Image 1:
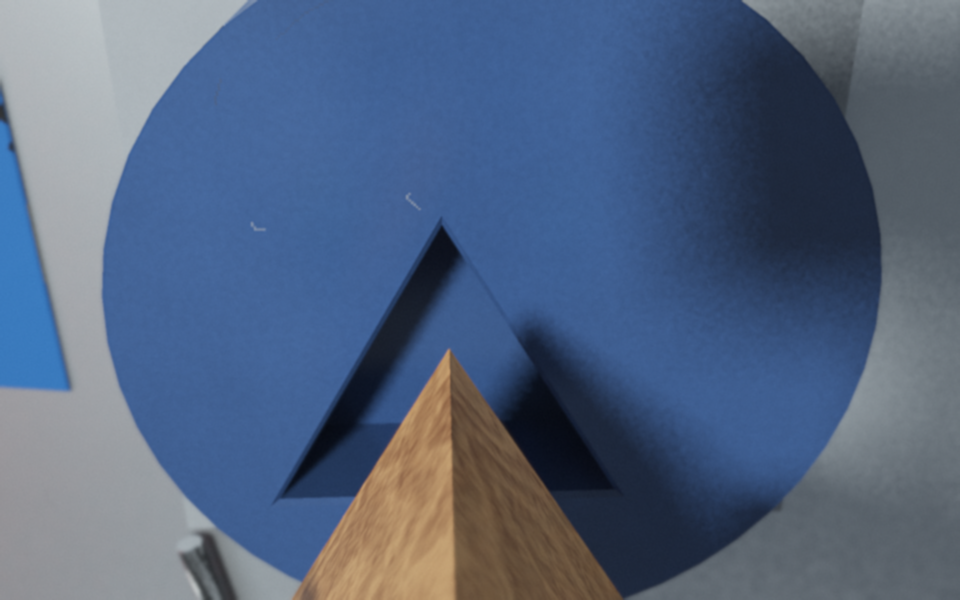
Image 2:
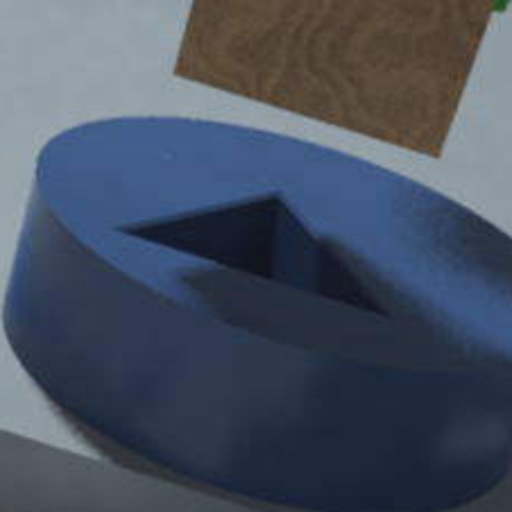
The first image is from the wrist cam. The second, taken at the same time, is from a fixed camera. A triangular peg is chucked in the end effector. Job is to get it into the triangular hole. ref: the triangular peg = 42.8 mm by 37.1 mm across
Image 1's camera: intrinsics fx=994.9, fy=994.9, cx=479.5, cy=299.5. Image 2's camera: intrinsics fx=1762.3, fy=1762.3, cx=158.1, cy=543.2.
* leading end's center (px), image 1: (453, 553)
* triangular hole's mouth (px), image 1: (446, 415)
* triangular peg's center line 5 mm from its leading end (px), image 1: (454, 586)
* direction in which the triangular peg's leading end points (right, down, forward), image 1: [-0.04, -0.44, 0.90]
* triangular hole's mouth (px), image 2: (262, 243)
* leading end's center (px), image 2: (313, 94)
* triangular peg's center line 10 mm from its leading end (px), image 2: (332, 34)
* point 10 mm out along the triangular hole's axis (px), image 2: (279, 188)
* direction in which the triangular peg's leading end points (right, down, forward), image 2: [-0.25, 0.82, 0.52]
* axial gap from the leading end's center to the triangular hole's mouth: 26.5 mm
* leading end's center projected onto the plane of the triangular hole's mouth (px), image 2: (265, 244)
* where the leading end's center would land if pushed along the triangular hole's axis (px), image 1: (450, 415)

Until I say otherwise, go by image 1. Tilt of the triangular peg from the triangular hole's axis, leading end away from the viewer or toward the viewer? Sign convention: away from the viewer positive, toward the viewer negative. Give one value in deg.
0.1

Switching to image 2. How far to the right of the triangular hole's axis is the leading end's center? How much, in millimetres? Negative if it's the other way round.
0.5

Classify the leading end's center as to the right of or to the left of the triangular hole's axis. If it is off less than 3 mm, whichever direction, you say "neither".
neither

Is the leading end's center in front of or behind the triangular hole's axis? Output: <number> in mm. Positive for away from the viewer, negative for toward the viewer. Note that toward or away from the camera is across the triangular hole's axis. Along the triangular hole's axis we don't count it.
0.0
